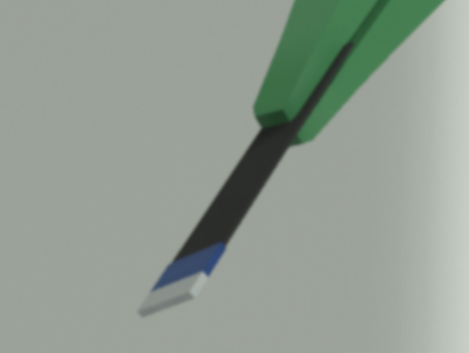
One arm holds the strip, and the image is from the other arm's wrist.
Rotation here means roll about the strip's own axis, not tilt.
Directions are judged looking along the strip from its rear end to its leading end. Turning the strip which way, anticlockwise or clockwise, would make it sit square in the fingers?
Anticlockwise
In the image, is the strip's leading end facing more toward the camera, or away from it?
Toward
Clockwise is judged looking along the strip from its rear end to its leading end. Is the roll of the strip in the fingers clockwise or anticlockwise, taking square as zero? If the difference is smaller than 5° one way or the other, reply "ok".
Clockwise
